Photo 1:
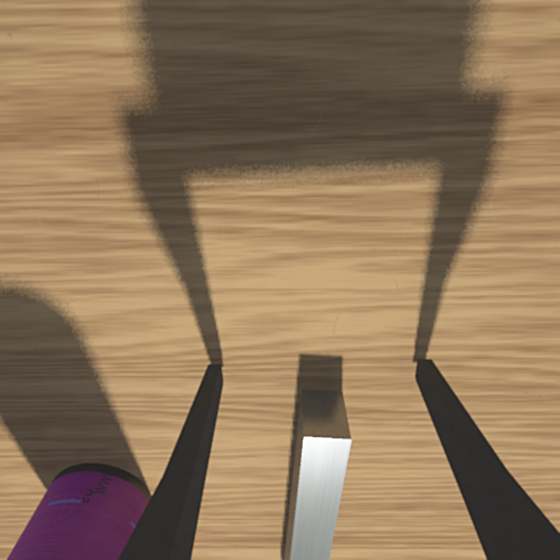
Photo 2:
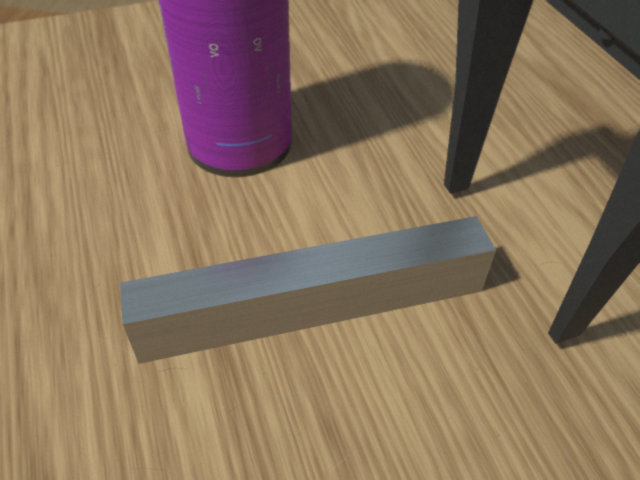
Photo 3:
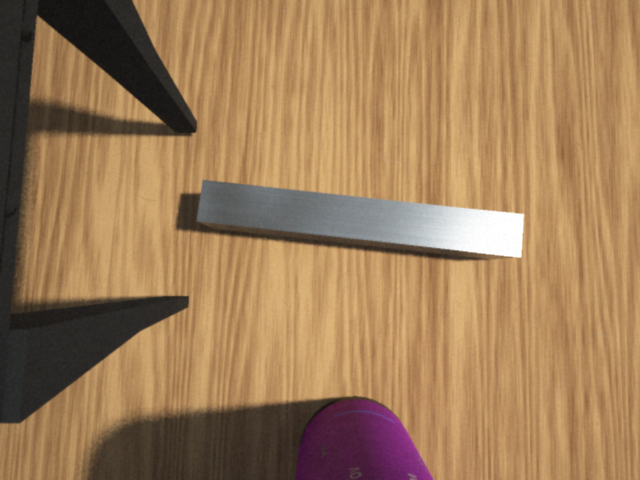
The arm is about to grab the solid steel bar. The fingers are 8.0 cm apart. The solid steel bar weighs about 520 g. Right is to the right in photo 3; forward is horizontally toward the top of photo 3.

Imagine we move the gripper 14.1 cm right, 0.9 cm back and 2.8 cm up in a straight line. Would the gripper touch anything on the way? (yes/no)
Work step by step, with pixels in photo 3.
Path of the gripper's tip: (182, 212) to (503, 223)
Height above the table: 0.5 cm to 3.3 cm
Nothing is in the way.
Answer: no
